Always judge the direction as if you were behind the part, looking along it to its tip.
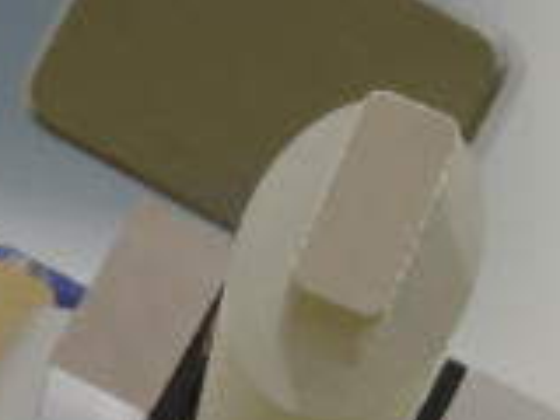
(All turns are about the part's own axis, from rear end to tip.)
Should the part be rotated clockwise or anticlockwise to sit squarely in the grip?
anticlockwise
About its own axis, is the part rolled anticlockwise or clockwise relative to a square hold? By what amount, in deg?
clockwise, 5°
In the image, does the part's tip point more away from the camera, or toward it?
toward
